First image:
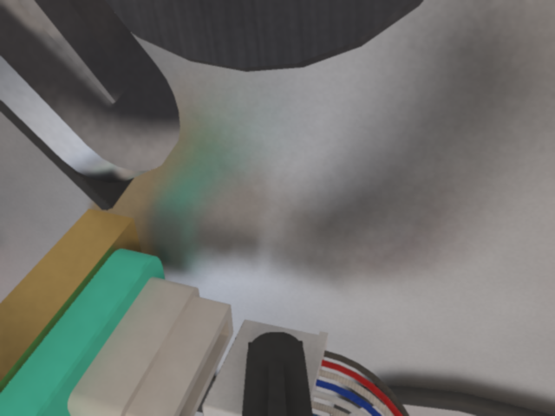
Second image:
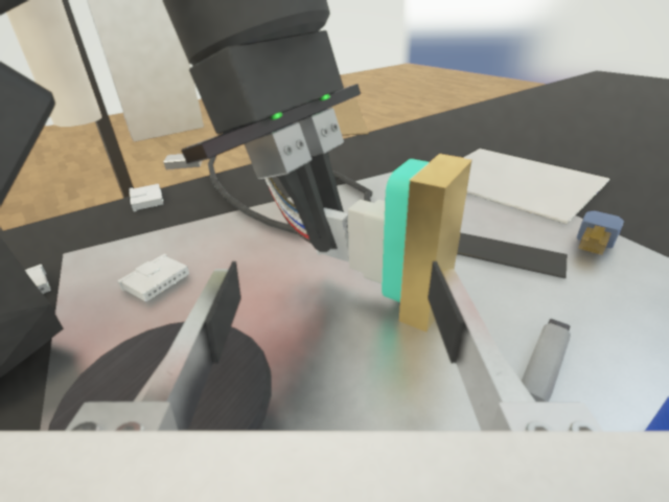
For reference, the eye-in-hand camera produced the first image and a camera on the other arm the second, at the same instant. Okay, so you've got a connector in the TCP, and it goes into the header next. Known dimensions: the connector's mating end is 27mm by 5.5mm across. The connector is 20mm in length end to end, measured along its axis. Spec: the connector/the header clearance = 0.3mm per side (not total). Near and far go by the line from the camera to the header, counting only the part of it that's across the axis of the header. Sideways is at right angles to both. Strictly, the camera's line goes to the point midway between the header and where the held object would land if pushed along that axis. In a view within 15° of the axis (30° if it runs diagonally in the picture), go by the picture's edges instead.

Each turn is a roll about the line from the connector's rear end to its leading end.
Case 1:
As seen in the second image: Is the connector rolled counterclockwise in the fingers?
yes
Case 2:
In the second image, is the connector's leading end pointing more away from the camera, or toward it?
toward
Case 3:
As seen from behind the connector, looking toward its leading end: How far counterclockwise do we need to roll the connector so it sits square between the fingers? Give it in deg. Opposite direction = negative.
9
